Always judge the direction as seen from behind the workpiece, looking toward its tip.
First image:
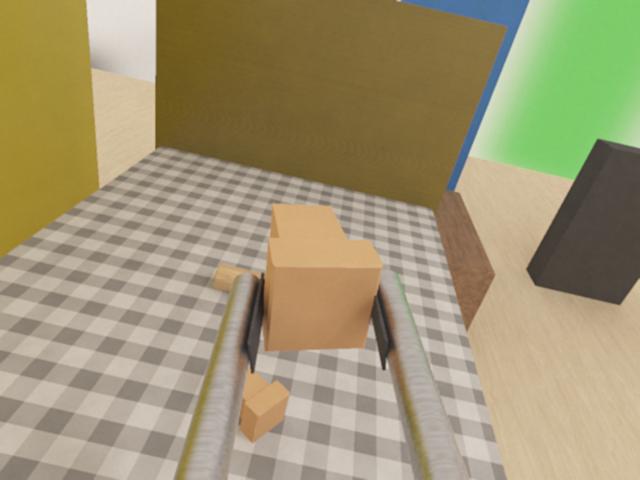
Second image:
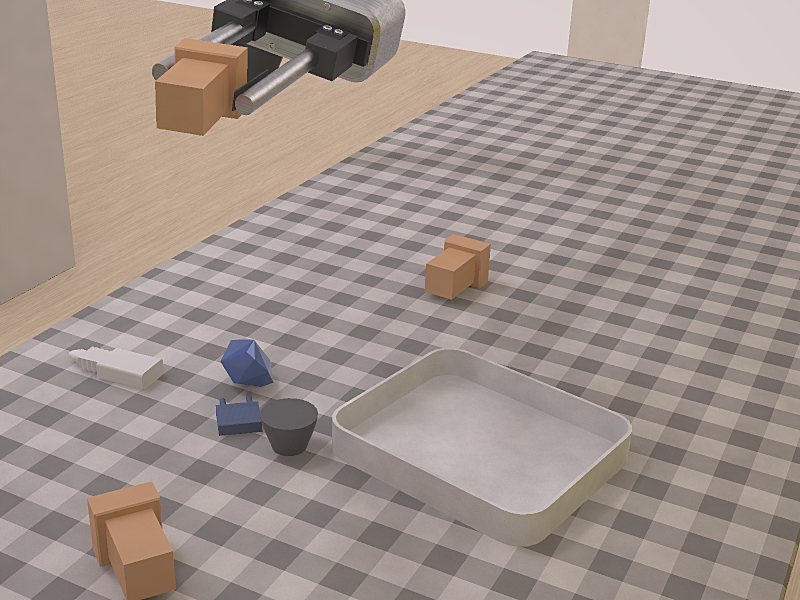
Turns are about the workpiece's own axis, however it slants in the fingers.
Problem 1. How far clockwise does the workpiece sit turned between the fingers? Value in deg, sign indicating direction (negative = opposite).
8

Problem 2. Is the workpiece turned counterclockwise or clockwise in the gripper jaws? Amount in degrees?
Clockwise, 8°
